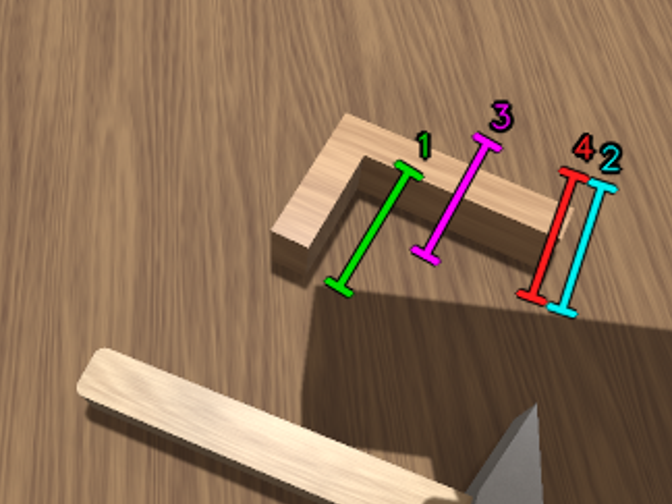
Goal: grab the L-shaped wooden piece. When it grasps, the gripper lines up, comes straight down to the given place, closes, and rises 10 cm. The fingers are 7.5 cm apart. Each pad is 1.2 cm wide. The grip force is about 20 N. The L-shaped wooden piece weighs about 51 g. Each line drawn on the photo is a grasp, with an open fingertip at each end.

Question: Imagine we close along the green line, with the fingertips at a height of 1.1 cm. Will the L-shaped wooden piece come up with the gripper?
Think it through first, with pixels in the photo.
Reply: Open fingertips: [338, 287] and [408, 170]
Way in: a finger hits the L-shaped wooden piece at [406, 143].
Answer: No.
